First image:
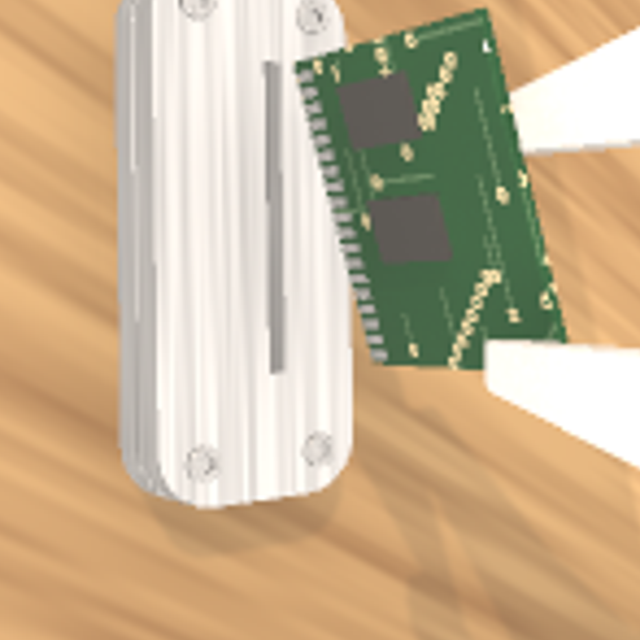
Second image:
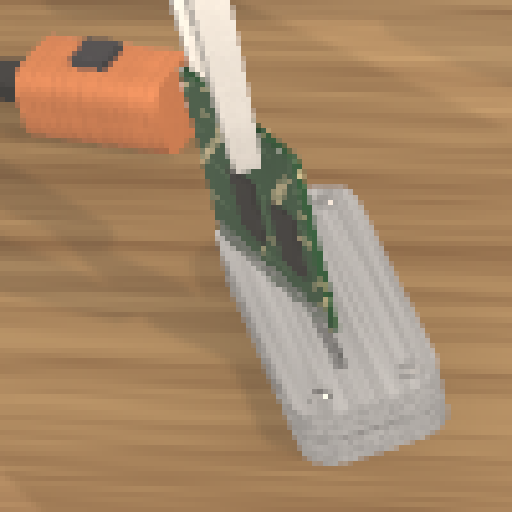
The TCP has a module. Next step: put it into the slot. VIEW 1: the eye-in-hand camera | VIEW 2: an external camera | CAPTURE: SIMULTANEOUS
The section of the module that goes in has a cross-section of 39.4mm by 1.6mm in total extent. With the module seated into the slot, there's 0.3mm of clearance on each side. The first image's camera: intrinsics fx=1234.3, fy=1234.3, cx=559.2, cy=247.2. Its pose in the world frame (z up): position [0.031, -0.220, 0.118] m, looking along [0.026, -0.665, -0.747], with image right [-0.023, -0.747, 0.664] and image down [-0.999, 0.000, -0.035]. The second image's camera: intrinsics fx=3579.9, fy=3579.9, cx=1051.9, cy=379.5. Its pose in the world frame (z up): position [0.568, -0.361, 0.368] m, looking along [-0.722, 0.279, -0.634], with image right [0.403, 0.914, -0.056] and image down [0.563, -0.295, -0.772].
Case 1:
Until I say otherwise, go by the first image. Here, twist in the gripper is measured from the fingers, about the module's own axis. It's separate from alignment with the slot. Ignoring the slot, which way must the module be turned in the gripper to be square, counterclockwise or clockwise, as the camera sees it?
It must be turned clockwise in the gripper.
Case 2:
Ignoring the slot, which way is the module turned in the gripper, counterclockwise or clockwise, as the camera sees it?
It's turned counterclockwise in the gripper.
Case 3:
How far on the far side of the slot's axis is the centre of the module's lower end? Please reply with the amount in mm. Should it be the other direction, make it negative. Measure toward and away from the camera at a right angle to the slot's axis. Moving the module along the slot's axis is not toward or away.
4.9
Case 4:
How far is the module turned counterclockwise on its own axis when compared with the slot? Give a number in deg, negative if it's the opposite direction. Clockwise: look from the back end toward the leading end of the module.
16
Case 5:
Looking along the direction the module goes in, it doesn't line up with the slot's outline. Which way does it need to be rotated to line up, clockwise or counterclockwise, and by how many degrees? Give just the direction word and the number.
clockwise 16
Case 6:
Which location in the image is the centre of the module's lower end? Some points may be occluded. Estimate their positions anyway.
[337, 215]
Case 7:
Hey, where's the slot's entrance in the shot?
[274, 217]
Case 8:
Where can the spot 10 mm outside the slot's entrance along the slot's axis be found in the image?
[315, 212]
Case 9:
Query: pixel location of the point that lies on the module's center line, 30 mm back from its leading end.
[484, 199]
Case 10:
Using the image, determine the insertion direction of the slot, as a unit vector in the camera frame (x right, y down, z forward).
[-0.66, 0.04, 0.75]
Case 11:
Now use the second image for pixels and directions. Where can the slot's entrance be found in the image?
[313, 305]
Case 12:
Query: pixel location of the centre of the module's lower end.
[279, 282]
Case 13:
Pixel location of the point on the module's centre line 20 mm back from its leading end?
[257, 192]
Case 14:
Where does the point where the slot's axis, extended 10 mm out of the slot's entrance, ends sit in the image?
[303, 262]
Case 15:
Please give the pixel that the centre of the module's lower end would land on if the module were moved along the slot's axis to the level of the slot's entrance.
[287, 313]
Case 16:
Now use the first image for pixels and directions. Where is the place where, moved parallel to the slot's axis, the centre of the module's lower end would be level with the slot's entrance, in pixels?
[308, 218]
